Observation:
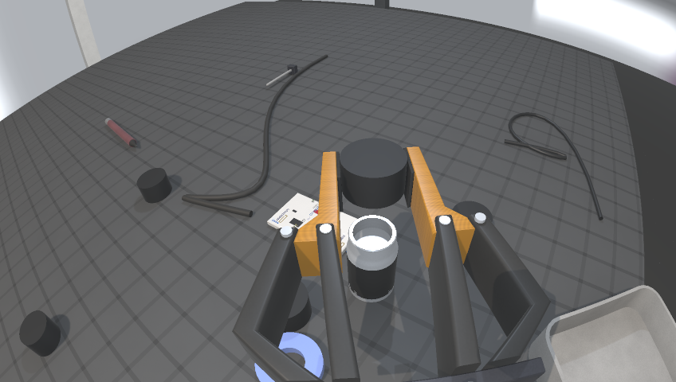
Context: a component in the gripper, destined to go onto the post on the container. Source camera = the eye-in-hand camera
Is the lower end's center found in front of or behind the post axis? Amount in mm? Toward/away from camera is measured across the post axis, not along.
0 mm
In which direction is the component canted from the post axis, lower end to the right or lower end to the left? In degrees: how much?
0 degrees
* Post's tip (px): [372, 231]
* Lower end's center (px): [373, 187]
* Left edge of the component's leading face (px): [341, 186]
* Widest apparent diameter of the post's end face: 47 px
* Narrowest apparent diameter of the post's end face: 35 px
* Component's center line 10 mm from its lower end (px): [373, 171]
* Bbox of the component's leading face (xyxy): [341, 167, 404, 209]
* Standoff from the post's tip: 34 mm
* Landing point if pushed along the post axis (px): [372, 232]
